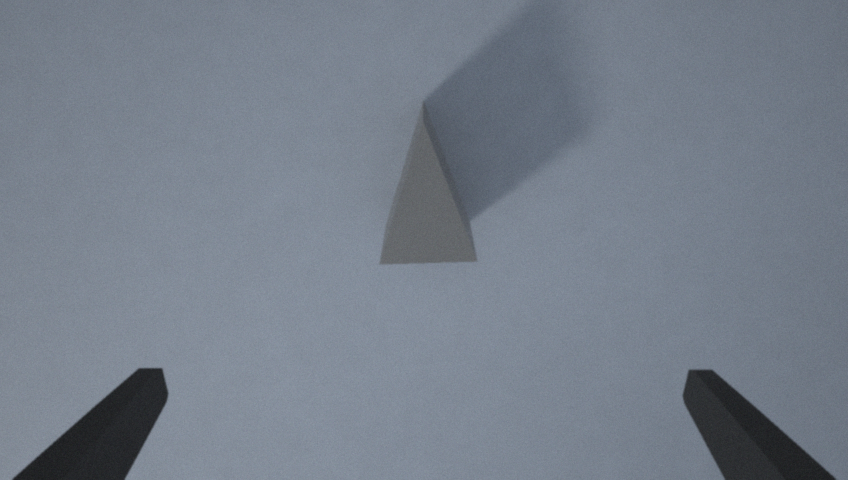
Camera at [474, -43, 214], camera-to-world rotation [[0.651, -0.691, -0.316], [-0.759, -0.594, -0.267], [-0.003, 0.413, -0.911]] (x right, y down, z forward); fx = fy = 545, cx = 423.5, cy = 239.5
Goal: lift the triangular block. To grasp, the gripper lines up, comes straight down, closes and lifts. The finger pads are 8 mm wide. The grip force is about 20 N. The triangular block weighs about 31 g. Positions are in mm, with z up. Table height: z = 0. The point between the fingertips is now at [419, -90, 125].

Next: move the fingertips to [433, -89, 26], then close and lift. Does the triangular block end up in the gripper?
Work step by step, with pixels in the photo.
Open fingertips: [299, 179] and [593, 179]
Their height above the table: 26 mm
Way in: clear.
The fingers overlap it by 11 mm from their tips.
Width at the pads: 18 mm
Once gripped, the pads press on it about 20° from head-on.
Weight: about 31 g
Center of mass: [426, 200], 11 mm horizontally from the middle of where it's gripped
The pads can hold that.
Answer: Yes
